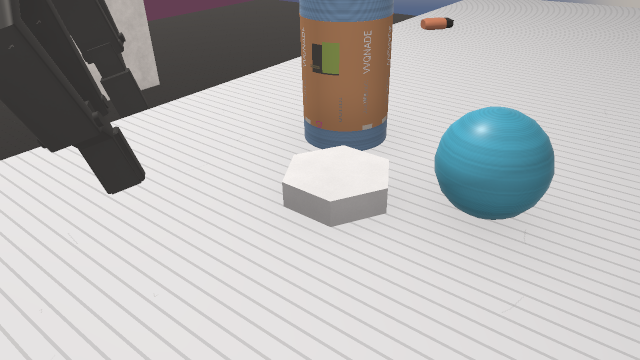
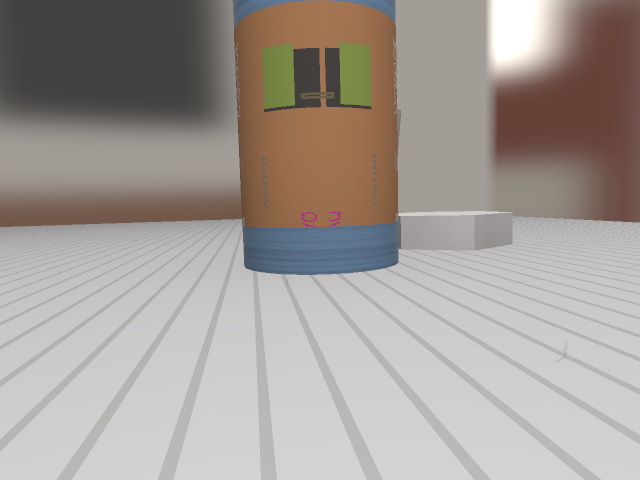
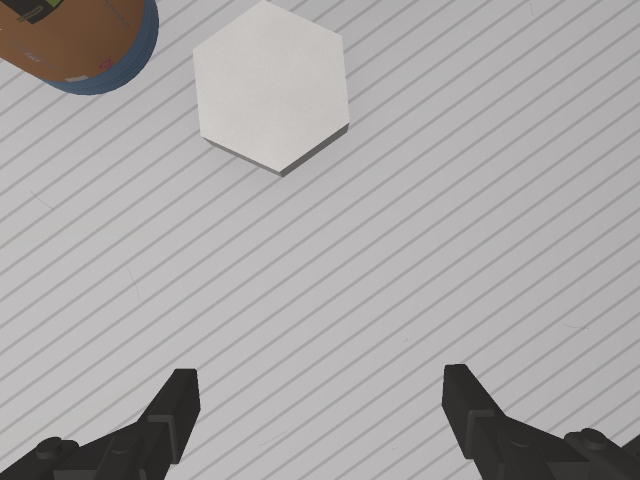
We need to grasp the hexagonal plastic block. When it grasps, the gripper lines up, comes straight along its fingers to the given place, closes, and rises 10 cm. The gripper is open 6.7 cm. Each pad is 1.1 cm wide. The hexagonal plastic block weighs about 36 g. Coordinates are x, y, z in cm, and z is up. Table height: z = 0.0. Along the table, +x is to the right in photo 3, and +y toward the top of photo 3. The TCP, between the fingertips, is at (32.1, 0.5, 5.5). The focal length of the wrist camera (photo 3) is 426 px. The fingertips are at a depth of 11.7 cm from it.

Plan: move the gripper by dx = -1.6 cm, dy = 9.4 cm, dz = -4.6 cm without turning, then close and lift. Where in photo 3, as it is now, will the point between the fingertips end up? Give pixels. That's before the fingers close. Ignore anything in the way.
(279, 98)

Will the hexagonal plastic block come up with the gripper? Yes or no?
Yes

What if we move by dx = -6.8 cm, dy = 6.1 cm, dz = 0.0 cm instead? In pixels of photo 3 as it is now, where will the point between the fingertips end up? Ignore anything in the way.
(73, 165)

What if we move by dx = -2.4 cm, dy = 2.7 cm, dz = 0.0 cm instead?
(235, 288)

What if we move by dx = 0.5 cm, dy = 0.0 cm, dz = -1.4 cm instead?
(335, 371)

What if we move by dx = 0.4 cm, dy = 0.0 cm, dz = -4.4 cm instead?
(330, 346)
